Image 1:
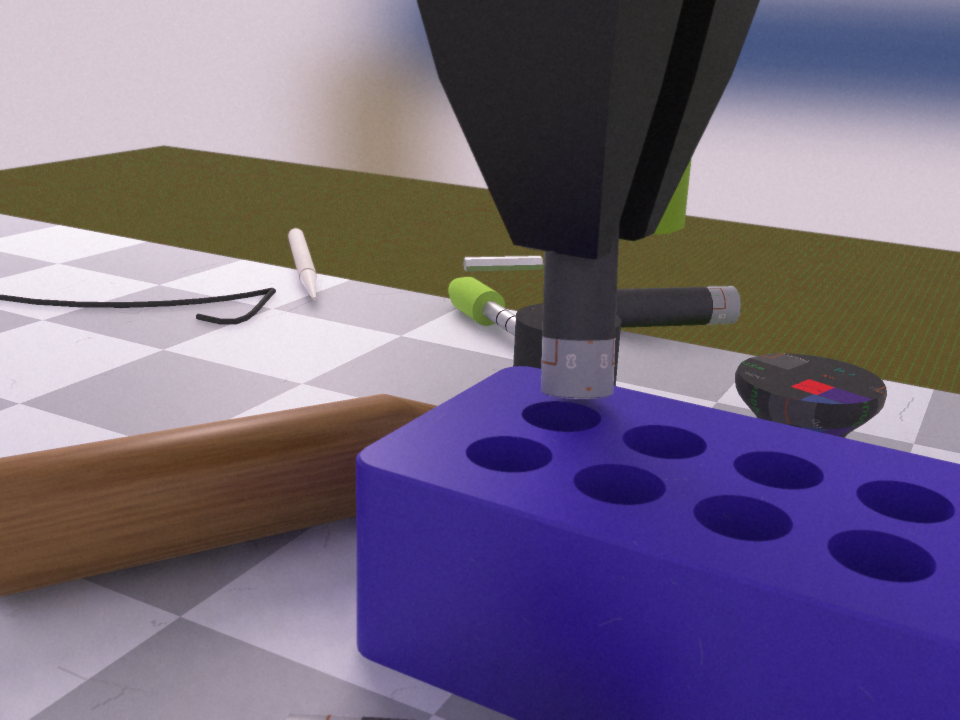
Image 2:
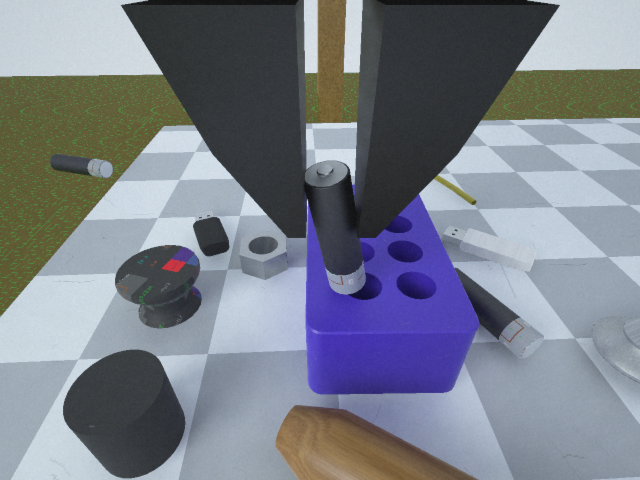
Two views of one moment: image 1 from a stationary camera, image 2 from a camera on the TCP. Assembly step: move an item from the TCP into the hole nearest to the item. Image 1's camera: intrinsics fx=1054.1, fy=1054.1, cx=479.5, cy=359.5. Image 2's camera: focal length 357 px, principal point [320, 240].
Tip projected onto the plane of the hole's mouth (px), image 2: [347, 285]
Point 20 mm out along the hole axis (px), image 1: [568, 317]
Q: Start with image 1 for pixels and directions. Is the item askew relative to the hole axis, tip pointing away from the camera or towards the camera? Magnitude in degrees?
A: 13 degrees towards
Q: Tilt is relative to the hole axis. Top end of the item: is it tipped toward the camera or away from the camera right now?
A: away
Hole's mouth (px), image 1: [561, 416]
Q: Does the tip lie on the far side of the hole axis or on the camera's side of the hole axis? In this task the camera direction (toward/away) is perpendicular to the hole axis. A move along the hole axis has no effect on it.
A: Far side
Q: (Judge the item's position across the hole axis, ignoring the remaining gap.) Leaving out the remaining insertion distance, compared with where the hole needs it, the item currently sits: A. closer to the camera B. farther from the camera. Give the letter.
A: B
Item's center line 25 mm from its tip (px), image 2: [338, 234]
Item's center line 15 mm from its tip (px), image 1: [579, 318]
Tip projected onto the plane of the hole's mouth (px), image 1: [575, 406]
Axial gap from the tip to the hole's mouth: 2.7 mm
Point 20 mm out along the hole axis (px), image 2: [366, 245]
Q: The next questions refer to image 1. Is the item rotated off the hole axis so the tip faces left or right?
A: Right
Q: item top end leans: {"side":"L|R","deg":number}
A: {"side":"L","deg":2}
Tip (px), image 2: [347, 280]
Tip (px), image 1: [576, 393]
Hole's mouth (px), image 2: [362, 285]
